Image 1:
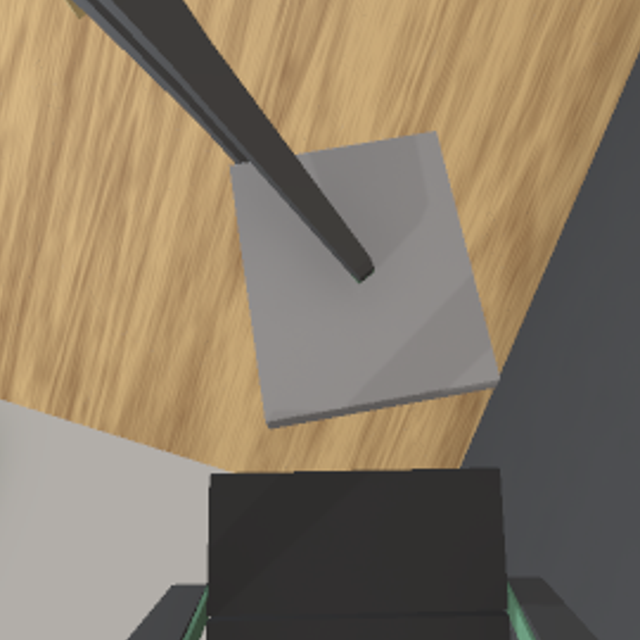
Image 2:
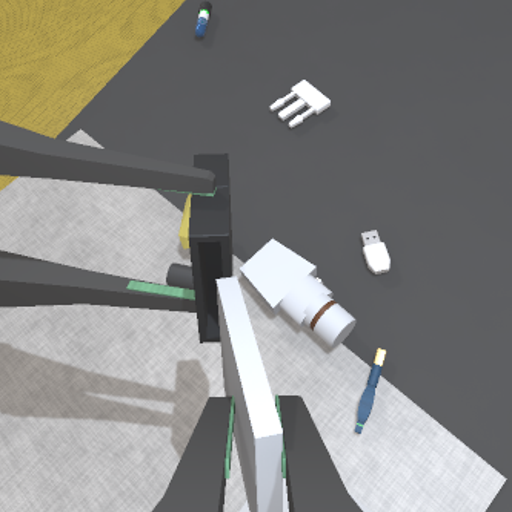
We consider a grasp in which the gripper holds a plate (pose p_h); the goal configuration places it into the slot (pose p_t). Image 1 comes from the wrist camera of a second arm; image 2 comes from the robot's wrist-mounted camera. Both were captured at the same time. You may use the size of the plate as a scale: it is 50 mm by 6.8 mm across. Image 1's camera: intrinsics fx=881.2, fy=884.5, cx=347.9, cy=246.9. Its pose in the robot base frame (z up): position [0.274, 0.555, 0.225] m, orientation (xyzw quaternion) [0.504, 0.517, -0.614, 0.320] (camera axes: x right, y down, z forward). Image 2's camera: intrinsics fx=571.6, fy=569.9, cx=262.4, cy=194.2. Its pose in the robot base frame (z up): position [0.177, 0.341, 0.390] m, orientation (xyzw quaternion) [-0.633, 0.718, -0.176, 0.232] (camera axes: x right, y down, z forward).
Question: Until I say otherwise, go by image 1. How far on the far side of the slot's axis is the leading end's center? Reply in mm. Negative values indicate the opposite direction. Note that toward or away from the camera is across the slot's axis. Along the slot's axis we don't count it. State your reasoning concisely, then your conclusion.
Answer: Image 1: leading end at (383, 404), slot at (354, 470)
Image 2: leading end at (229, 334), slot at (213, 293)
Let g be the gap along the axis, d the offset away from image 1's camera, and s the offset to the right in image 1
s ≈ 6.3 mm
In image 1 it looks 13.5 mm out along the axis: 1.0 g - 0.02 d = 13.5
In image 2 it looks 6.1 mm across the axis (right is positive): 1.0 d + 0.05 s = 6.1
Solving: g = 13.6 mm, d = 5.8 mm
Answer: 5.8

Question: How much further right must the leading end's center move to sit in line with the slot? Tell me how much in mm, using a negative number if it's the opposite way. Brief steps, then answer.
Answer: Leading end at (383, 404), slot at (354, 470)
Gap along the axis ≈ 13.6 mm
Pushed straight in, it lands at (385, 470)
Its miss has a component of 30.7 px right
Scale that way ≈ 4.87 px/mm
Offset = 30.7 / 4.87 = 6.3 mm
Answer: -6.3

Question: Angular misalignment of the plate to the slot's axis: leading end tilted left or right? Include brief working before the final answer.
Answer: Leading end at (383, 404)
50 mm back along its center line: (342, 199)
If it were straight, that would be at (376, 181)
The difference has a component of 34.9 px left
At about 4.32 px/mm, that's 34.9 / 4.32 = 8.1 mm
Its back end leans asin(8.1 / 50) = 9° that way, so its leading end points right
Answer: right

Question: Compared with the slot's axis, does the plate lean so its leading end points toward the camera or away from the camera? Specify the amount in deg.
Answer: 9° toward
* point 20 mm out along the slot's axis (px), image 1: (352, 371)
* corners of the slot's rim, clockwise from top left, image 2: (197, 242), (220, 241), (226, 337), (206, 338)
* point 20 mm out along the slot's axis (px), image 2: (212, 339)
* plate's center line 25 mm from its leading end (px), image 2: (243, 389)
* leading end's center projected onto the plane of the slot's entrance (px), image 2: (229, 305)

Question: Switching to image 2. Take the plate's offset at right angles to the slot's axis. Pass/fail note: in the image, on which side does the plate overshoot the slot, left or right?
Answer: Right

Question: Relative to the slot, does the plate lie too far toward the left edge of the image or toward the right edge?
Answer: It lies too far toward the right edge.
